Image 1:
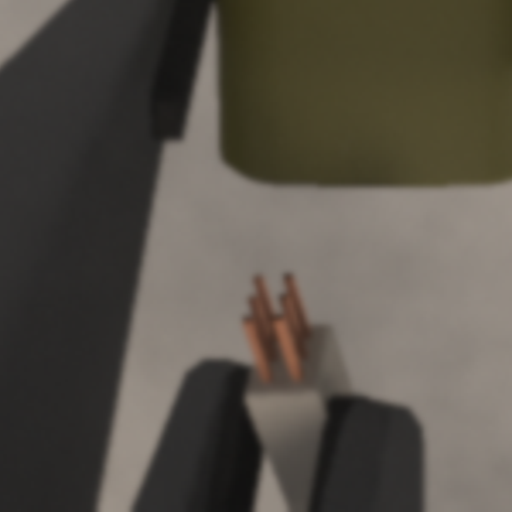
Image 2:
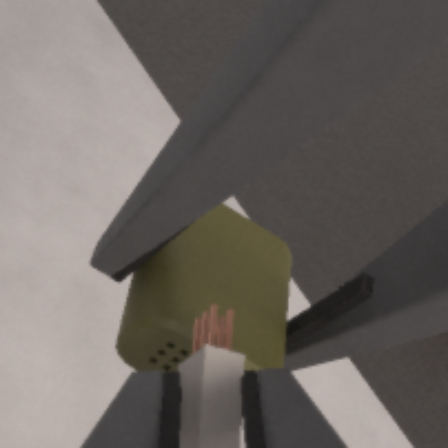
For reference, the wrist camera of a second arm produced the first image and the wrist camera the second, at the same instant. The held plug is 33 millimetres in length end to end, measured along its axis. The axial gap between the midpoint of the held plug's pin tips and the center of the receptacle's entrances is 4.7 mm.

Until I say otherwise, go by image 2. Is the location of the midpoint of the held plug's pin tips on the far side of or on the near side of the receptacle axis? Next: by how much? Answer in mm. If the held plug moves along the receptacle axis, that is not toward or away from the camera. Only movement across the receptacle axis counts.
Near side, 16.9 mm

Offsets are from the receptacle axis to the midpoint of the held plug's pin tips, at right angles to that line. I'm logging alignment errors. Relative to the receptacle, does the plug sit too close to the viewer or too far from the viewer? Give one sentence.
It sits too close to the viewer.

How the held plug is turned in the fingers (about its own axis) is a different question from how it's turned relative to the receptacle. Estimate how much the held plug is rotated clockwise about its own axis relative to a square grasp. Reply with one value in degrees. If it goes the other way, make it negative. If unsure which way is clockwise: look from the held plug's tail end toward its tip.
+28

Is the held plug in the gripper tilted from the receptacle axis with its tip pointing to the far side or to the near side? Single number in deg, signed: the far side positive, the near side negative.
-16

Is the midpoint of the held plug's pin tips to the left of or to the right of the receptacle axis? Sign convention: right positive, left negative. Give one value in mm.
+5.8

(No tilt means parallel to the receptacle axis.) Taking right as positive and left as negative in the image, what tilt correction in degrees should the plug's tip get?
5°

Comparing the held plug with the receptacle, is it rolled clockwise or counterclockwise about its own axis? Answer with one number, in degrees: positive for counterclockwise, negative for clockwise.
+7
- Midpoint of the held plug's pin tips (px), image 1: (267, 297)
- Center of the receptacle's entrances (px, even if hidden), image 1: (313, 159)
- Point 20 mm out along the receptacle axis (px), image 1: (316, 345)
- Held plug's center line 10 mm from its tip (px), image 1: (296, 382)
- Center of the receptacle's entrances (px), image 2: (168, 356)
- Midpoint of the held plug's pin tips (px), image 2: (214, 314)
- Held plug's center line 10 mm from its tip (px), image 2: (209, 377)
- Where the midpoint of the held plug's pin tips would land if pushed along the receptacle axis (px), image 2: (217, 291)
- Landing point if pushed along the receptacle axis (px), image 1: (266, 246)

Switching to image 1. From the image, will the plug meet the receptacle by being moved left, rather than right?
No
